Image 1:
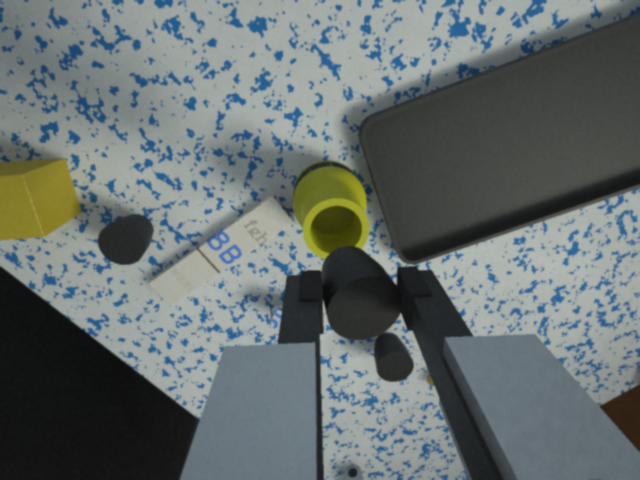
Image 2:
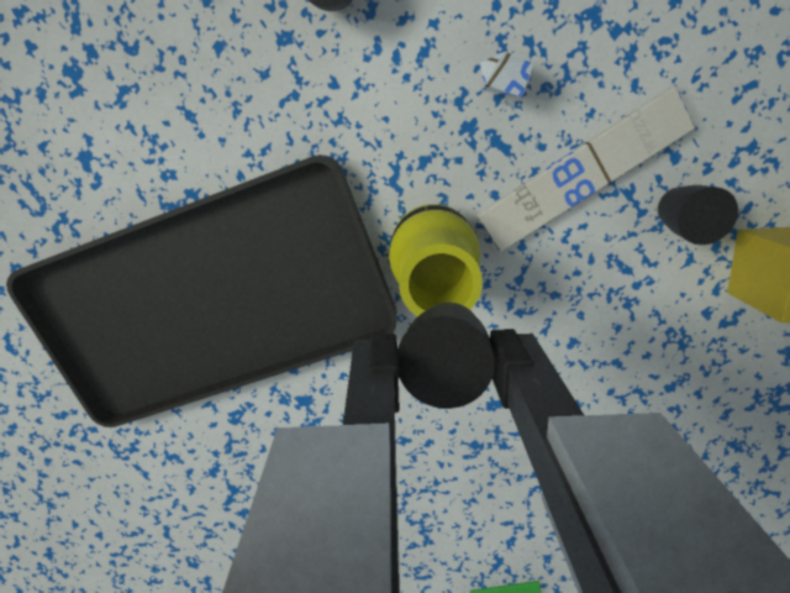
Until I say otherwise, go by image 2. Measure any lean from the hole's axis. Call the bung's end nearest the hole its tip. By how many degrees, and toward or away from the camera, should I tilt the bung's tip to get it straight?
7 degrees, toward the camera.
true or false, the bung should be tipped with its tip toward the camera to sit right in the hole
true
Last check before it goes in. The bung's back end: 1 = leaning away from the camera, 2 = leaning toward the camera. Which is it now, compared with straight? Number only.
2
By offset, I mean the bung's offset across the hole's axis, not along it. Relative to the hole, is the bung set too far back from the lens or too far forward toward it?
Too far back from the lens, 1.2 mm.
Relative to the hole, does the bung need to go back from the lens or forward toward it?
Forward toward the lens, 1.2 mm.
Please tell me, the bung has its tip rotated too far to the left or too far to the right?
Too far to the right.
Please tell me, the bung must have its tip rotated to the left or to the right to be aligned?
To the left.
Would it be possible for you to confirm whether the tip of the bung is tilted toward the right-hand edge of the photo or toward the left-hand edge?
It is tilted toward the right-hand edge.
